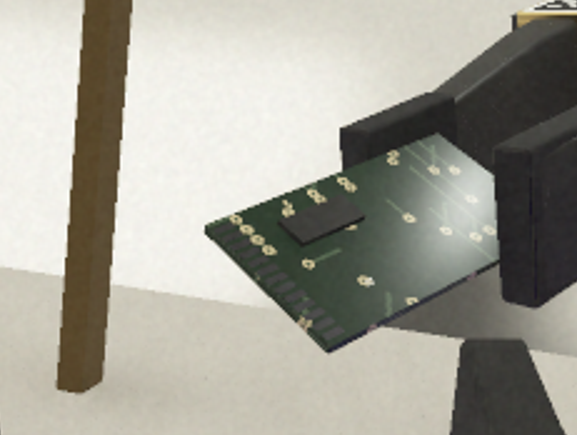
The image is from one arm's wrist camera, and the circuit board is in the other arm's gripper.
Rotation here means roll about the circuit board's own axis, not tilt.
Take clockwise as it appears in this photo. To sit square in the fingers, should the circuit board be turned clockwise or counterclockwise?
Counterclockwise
